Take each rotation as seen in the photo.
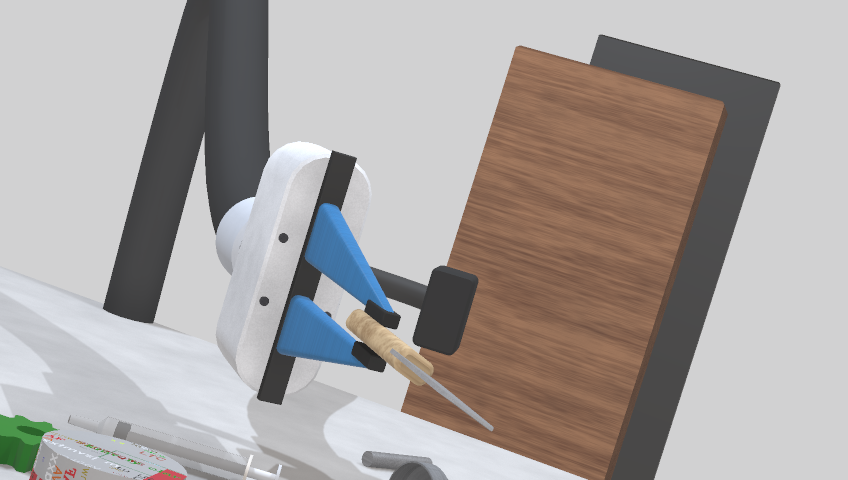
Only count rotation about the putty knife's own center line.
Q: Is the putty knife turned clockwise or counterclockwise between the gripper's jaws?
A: clockwise
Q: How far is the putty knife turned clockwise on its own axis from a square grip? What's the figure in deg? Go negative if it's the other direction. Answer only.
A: 21
